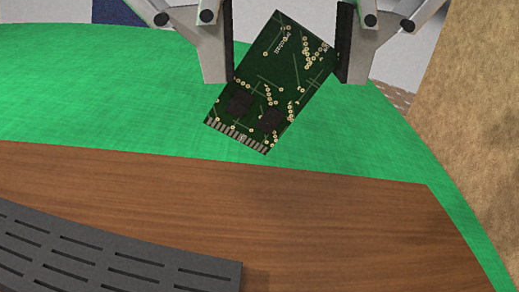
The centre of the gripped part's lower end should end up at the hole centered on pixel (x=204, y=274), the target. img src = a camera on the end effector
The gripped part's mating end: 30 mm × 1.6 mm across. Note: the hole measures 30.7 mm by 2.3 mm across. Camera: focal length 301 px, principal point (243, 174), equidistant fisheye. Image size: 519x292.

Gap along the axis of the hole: 0.0845 m
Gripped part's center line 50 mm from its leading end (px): (307, 37)

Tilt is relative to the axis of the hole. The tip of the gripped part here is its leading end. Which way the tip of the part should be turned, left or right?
It should be turned to the right.

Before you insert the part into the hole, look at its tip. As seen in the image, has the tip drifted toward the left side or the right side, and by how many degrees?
The left side, 20 degrees
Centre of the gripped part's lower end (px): (235, 138)
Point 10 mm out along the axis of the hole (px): (206, 264)
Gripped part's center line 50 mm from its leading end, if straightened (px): (261, 17)

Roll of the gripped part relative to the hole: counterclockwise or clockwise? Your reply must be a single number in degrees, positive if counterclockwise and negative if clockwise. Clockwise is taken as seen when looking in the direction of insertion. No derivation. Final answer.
4

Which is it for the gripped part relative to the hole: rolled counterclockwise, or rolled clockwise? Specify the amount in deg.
Counterclockwise, 4°
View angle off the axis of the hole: 33°

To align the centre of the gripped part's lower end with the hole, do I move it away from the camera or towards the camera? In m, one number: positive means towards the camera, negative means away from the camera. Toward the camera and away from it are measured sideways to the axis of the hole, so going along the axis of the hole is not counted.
0.0109
